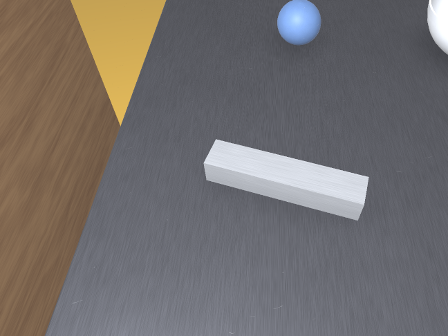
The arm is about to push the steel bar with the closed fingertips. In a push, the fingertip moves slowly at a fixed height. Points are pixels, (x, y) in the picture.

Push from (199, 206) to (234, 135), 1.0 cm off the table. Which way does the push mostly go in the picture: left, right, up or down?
up

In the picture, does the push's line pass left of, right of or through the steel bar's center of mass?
Left of it

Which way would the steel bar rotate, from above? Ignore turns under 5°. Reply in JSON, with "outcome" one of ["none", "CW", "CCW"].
{"outcome": "CW"}
